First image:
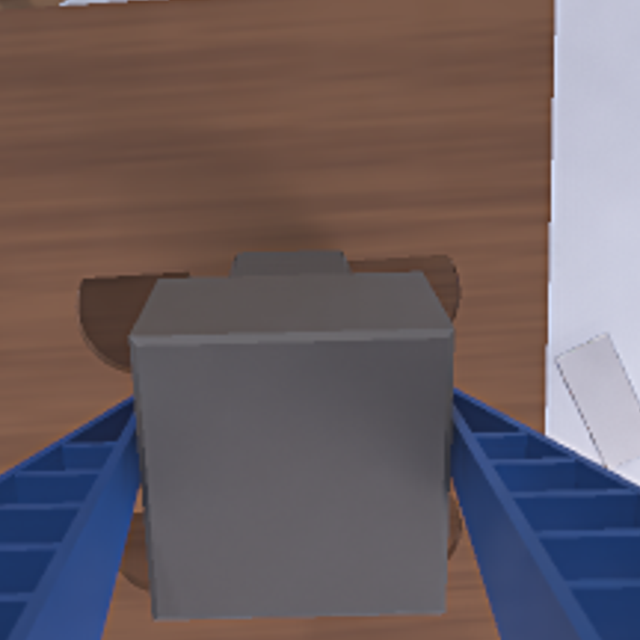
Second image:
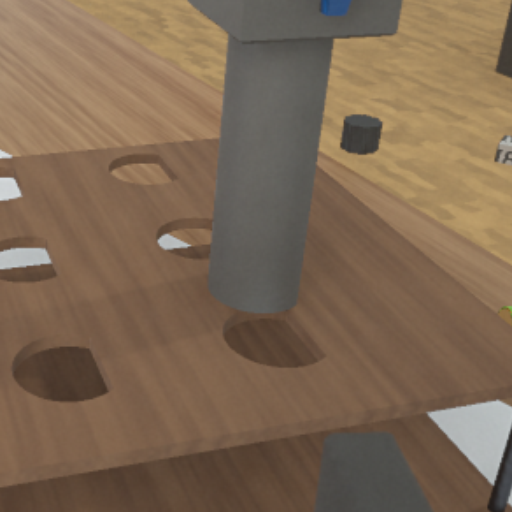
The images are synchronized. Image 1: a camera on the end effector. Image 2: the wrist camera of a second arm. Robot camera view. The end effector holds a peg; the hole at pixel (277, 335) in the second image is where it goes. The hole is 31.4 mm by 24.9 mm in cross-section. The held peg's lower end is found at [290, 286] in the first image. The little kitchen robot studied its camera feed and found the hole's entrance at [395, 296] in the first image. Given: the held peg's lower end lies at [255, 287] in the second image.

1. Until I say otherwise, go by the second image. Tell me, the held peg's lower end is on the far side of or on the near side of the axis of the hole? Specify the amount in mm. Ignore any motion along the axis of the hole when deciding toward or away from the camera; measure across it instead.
far side, 24.1 mm
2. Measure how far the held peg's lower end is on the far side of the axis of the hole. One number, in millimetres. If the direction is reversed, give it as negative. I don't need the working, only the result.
24.1
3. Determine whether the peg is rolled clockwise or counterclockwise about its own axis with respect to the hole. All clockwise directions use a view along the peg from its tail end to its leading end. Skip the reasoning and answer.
clockwise
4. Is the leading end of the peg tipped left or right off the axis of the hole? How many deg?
0°
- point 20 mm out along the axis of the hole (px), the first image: [403, 316]
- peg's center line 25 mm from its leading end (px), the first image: [291, 312]
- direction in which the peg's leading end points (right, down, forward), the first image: [0.00, -0.36, 0.93]
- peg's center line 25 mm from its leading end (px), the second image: [263, 215]
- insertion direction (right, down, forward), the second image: [-0.01, 0.88, 0.48]
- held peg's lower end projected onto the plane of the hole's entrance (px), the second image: [255, 290]
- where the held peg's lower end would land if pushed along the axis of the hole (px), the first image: [290, 286]
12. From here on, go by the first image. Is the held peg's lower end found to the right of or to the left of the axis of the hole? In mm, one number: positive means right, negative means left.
-25.3
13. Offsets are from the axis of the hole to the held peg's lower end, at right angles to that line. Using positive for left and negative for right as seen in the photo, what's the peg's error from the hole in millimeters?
+25.3 mm
